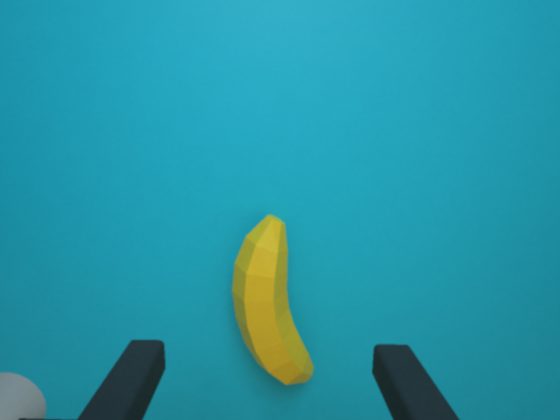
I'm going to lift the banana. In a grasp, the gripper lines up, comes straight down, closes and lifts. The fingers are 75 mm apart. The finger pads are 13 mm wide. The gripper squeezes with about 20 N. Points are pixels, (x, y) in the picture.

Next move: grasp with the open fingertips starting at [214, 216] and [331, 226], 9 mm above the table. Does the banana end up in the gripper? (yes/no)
no
